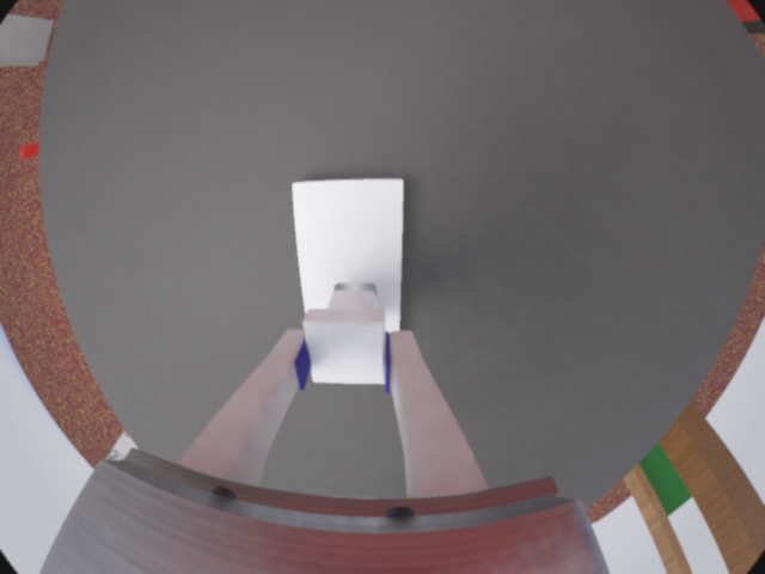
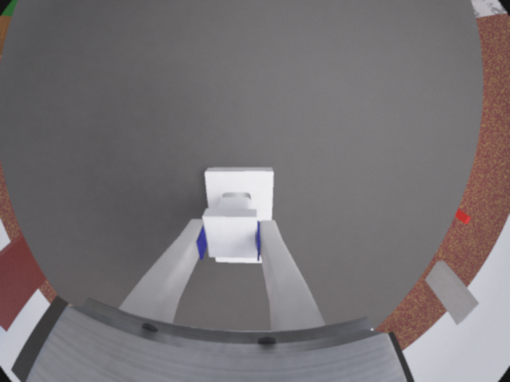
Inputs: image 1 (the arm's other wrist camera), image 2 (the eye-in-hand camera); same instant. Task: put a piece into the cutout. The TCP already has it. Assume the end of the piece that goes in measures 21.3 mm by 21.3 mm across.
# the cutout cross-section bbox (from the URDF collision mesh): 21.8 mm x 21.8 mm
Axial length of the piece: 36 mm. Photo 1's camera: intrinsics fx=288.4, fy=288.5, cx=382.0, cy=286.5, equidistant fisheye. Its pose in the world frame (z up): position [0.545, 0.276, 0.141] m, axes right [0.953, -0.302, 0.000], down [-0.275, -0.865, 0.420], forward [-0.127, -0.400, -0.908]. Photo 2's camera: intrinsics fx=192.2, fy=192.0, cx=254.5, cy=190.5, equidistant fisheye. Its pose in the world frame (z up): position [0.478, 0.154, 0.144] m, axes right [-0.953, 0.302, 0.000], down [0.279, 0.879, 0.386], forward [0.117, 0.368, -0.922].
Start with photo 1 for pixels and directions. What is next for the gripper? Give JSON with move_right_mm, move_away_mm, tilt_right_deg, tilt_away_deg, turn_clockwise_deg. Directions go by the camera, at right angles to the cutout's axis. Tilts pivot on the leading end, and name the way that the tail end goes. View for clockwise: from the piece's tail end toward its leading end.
{"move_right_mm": 0.1, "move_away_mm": -0.1, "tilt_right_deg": 0, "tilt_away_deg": 0, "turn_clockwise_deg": 0}
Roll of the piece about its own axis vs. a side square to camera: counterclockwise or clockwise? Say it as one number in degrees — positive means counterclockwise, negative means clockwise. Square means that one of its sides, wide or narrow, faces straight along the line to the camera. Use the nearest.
+12
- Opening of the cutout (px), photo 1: x=355, y=302
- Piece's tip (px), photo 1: x=353, y=310
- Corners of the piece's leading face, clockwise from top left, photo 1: x=330, y=290, x=375, y=290, x=376, y=329, x=333, y=329
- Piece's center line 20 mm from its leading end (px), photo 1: x=349, y=333
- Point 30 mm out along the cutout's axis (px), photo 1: x=349, y=335
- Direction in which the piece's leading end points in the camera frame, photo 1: [0.00, -0.42, 0.91]
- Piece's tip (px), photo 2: x=236, y=210
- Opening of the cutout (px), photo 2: x=236, y=205
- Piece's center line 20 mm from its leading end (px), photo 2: x=233, y=225
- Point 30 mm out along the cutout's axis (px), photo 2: x=232, y=226
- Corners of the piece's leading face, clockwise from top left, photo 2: x=220, y=197, x=250, y=197, x=250, y=222, x=222, y=222
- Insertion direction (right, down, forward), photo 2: [0.00, -0.39, 0.92]
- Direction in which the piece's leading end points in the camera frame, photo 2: [0.00, -0.39, 0.92]
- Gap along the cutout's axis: 9 mm
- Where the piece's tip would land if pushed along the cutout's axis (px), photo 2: x=237, y=205
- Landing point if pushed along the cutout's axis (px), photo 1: x=355, y=302
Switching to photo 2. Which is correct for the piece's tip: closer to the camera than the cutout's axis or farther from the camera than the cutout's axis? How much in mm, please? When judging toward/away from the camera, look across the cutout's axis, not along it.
0 mm
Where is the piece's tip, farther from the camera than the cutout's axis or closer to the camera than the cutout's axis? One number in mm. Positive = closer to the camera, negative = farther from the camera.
0
